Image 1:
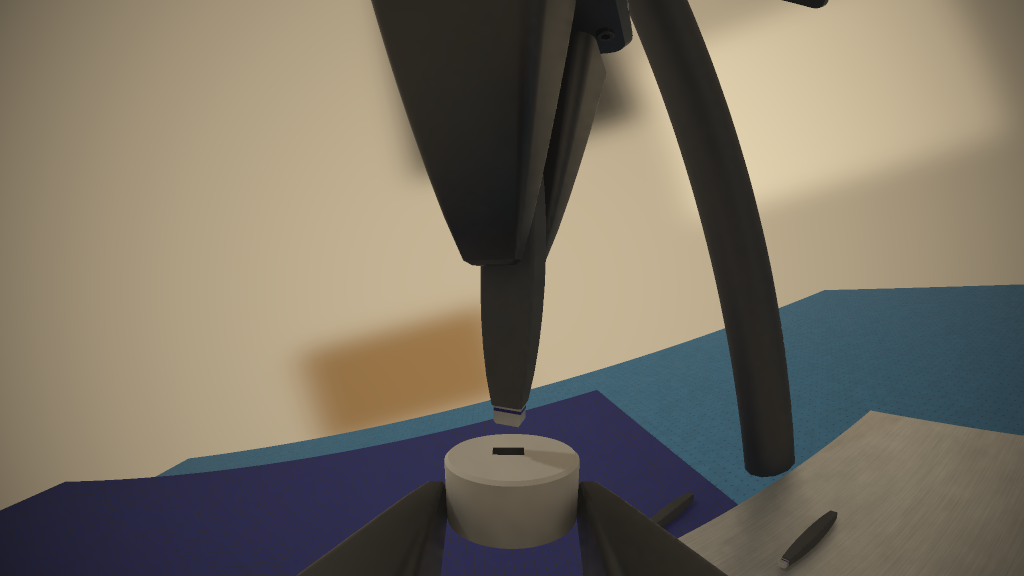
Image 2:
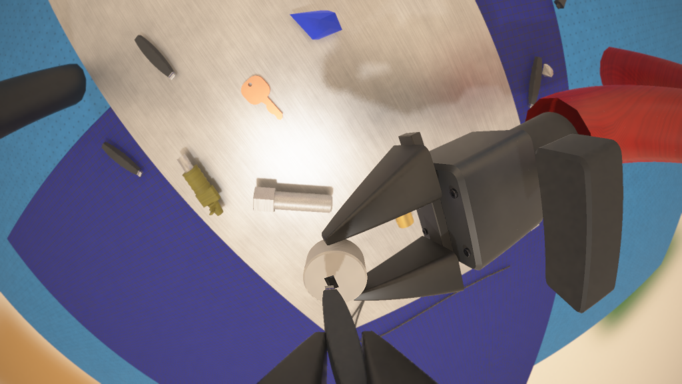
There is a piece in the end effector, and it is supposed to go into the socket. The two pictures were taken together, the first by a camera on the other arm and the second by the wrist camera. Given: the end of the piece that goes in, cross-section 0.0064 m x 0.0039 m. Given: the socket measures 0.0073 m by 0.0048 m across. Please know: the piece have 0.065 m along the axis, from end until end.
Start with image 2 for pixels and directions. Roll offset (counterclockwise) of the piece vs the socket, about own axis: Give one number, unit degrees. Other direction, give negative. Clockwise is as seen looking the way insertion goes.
-19
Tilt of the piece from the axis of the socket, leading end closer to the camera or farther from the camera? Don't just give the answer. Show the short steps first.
Leading end at (329, 290)
50 mm back along its center line: (348, 366)
If it were straight, that would be at (324, 376)
The difference has a component of 9.1 px closer to the camera
At about 1.95 px/mm, that's 9.1 / 1.95 = 4.7 mm
Its rear end leans asin(4.7 / 50) = 5° that way, so its leading end points farther from the camera
Answer: Farther
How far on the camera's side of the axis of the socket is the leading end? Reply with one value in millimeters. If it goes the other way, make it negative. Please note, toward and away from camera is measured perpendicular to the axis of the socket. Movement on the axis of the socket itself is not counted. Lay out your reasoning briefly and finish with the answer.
Image 2: leading end at (329, 290), socket at (331, 282)
Image 1: leading end at (509, 422), socket at (508, 451)
Let g be the gap along the axis, d the offset away from image 2's camera, and s the offset to the right in image 2
s ≈ -0.9 mm
In image 2 it looks 3.8 mm out along the axis: 0.54 g + 0.84 d + 0.01 s = 3.8
In image 1 it looks 6.7 mm out along the axis: 0.93 g + 0.15 d - 0.33 s = 6.7
Solving: g = 6.9 mm, d = 0.1 mm
Answer: -0.1
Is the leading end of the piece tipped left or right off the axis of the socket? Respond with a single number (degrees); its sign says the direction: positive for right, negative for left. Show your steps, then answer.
Leading end at (329, 290)
50 mm back along its center line: (348, 366)
If it were straight, that would be at (324, 376)
The difference has a component of 22.8 px right
At about 3.25 px/mm, that's 22.8 / 3.25 = 7.0 mm
Its rear end leans asin(7.0 / 50) = 8° that way, so its leading end points left
Answer: -8
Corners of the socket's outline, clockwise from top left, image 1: (493, 447), (523, 447), (524, 454), (492, 454)
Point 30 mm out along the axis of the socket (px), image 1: (508, 323)
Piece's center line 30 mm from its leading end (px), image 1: (513, 294)
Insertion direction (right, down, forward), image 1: [0.00, 1.00, -0.01]
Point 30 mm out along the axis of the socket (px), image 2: (329, 323)
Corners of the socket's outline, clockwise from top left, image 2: (324, 278), (333, 275), (339, 287), (329, 290)
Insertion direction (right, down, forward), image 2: [-0.01, -0.25, 0.97]
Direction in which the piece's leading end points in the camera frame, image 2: [-0.15, -0.16, 0.98]
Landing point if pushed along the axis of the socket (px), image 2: (329, 282)
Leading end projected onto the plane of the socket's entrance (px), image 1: (509, 449)
